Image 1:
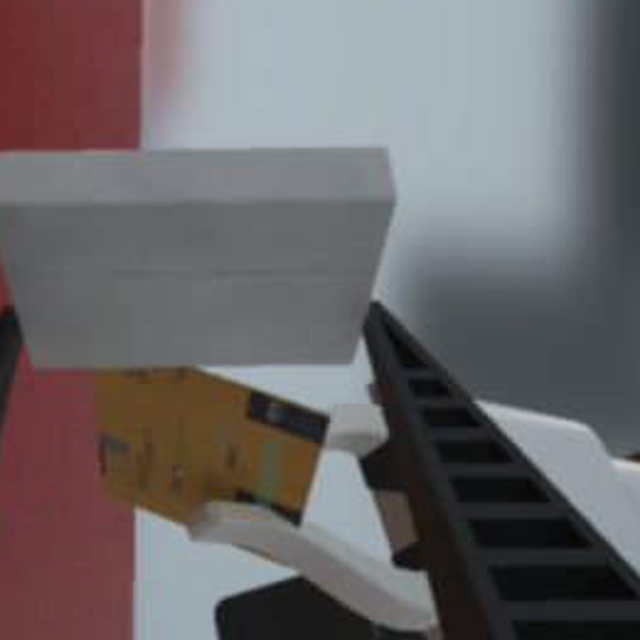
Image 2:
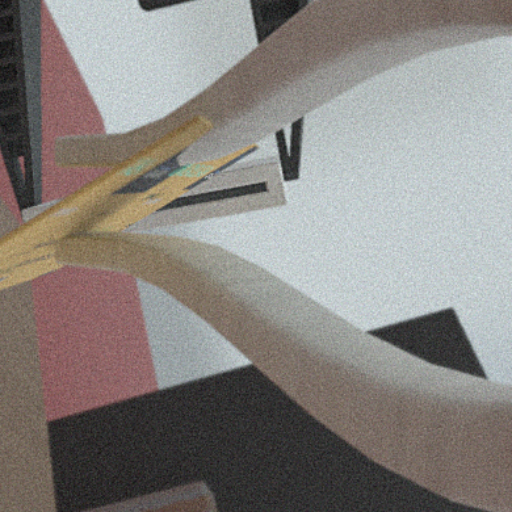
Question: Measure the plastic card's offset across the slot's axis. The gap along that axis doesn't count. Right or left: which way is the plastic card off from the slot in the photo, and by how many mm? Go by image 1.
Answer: Right, 3 mm
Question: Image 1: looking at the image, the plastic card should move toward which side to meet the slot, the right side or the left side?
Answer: the left side
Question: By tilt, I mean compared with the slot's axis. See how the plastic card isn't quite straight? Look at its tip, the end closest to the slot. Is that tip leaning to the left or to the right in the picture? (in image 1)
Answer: Right
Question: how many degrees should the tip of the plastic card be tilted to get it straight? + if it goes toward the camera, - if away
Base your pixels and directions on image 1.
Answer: +4°
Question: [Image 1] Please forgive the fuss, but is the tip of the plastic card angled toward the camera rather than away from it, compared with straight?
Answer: No
